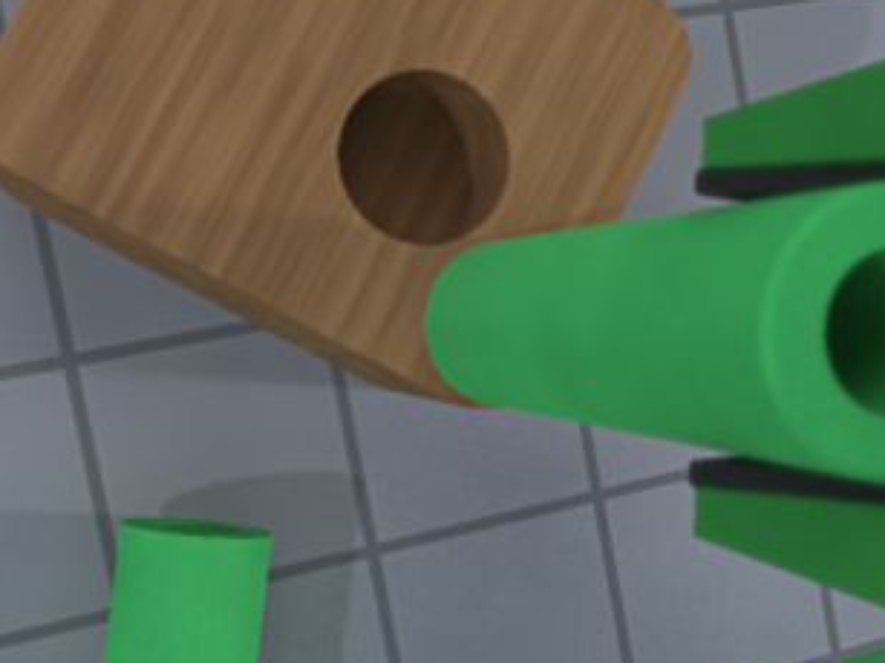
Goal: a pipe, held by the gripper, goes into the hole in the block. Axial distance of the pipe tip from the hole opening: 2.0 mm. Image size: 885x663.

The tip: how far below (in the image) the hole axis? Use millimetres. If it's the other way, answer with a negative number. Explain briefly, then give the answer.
Tip at [506, 323], hole at [425, 157]
Gap along the axis ≈ 2.0 mm
Pushed straight in, it lands at [502, 323]
Its miss has a component of 164.7 px down in the image
Scale that way ≈ 7.71 px/mm
Offset = 164.7 / 7.71 = 21.4 mm
Answer: 21.4
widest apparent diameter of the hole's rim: 178 px
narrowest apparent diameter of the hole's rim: 169 px
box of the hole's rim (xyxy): [337, 69, 509, 245]
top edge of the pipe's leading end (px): [506, 240]
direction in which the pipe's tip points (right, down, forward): [-0.36, -0.03, 0.93]
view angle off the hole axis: 14°
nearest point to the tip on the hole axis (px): [429, 156]
